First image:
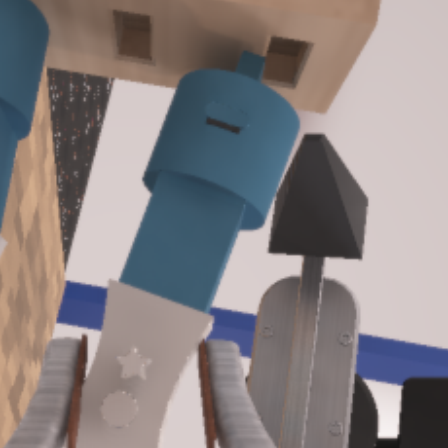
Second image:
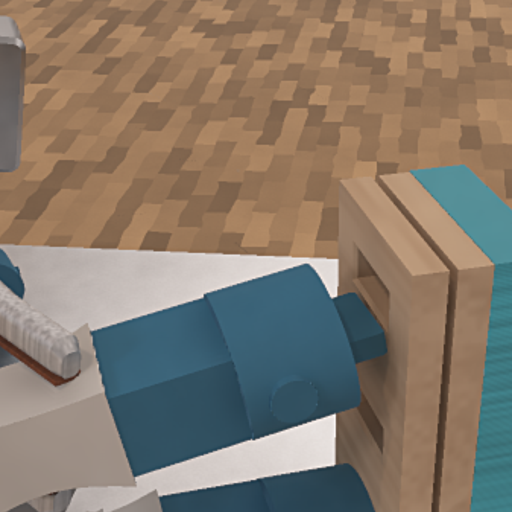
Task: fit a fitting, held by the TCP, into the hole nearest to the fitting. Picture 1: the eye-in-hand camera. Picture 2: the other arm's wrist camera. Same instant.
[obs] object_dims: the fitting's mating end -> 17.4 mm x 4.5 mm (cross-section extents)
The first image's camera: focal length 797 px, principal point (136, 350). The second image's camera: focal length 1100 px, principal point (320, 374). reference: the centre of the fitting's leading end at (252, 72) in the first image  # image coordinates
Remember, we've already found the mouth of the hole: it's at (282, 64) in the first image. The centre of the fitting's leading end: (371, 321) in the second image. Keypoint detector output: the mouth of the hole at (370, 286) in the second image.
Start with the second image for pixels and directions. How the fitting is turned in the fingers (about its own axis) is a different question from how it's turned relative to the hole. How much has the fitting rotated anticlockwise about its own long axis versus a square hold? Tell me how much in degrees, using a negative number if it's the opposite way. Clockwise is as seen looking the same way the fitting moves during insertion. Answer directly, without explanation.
5
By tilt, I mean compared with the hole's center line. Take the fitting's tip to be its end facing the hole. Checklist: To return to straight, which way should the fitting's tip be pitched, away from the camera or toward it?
The tip should be pitched 4° away from the camera.
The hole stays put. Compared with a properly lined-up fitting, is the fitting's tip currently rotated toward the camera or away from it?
The tip is rotated 4° toward the camera.
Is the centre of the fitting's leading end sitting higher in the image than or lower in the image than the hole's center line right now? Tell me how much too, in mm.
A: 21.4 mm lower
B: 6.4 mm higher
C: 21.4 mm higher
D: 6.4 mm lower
D
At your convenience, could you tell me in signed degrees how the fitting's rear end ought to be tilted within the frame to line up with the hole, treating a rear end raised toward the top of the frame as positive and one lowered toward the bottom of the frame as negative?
+9°
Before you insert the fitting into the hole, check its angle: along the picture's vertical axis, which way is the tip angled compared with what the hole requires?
Up
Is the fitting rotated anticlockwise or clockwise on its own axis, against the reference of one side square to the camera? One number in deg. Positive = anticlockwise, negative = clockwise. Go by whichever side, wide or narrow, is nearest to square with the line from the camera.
-31
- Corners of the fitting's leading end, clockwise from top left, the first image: (244, 50), (265, 57), (259, 91), (239, 85)
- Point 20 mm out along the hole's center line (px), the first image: (264, 165)
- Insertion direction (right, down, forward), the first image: [0.18, -0.98, 0.05]
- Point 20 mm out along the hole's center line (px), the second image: (264, 300)
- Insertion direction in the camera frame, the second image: [0.96, -0.14, 0.23]
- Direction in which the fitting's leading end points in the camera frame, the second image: [0.94, -0.30, 0.15]
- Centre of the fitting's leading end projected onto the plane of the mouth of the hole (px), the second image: (375, 320)
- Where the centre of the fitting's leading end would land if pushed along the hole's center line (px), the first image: (252, 67)
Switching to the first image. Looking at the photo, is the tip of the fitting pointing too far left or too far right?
It's pointing too far right.
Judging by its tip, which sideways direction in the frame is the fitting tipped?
Right
